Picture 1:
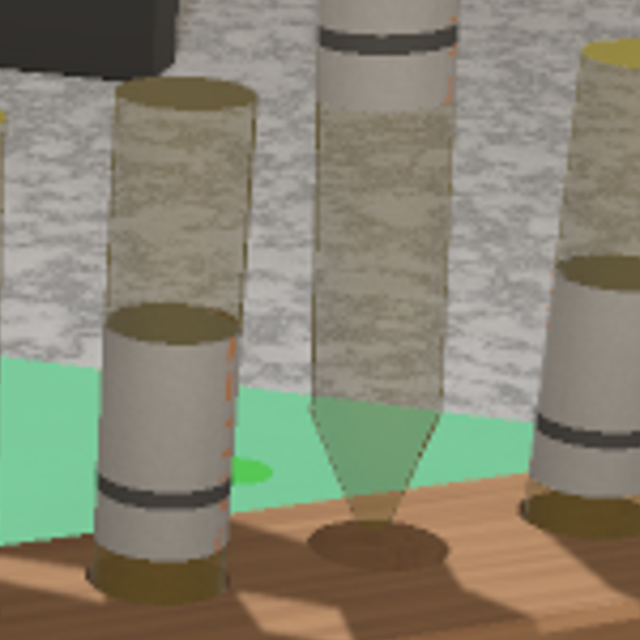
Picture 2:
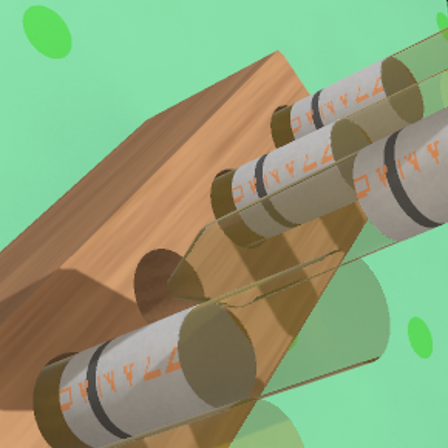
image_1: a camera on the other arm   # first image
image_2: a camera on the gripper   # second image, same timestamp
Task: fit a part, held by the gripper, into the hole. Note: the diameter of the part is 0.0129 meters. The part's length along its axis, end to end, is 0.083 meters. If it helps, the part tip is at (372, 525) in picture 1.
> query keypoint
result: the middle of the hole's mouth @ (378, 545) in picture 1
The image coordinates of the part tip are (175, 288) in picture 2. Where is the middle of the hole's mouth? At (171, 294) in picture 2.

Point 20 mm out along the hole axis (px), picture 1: (398, 347)
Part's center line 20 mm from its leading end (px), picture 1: (378, 326)
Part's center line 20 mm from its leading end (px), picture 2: (269, 245)
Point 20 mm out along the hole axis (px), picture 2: (270, 252)
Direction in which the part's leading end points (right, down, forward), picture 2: [-0.78, 0.35, 0.52]
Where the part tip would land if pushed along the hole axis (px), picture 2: (166, 291)
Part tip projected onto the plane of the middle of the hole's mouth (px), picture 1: (370, 543)

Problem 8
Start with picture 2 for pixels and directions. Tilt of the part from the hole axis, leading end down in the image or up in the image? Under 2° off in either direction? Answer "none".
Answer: none

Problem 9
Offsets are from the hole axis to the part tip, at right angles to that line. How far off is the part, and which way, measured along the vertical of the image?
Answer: 1 mm toward the top

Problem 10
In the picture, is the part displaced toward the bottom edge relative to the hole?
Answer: No

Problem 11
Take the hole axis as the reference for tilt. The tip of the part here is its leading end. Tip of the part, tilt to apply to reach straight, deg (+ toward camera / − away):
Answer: 3°

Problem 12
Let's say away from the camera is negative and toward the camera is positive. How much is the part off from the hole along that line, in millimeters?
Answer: +1 mm

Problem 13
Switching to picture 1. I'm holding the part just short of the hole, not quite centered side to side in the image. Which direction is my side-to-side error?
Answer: Leftward.

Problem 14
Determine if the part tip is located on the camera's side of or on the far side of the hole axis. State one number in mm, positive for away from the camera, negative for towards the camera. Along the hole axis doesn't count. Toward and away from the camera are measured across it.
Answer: 0
